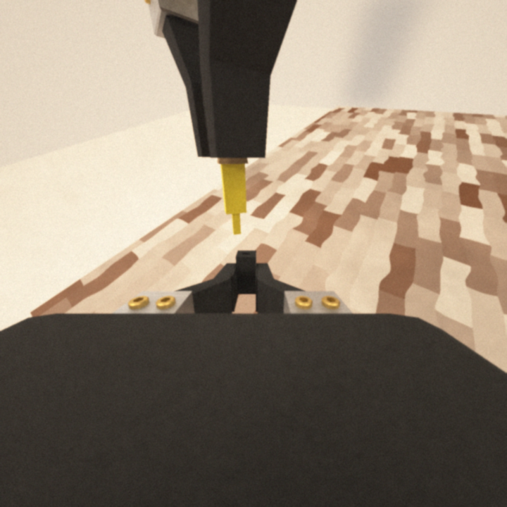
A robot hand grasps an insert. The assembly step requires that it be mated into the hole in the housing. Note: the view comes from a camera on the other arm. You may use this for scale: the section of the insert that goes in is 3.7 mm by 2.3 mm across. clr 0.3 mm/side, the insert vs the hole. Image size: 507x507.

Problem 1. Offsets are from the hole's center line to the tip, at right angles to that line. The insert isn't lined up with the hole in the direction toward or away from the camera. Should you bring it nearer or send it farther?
Farther

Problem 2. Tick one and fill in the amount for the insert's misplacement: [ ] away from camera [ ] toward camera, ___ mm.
Toward camera, 3.0 mm

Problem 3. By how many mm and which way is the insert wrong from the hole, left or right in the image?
4.4 mm left

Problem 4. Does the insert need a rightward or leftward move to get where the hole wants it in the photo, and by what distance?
Rightward, 4.4 mm

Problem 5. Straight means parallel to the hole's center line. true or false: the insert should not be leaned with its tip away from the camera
true

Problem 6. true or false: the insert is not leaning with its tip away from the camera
false

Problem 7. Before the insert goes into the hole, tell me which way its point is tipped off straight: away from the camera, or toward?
Away
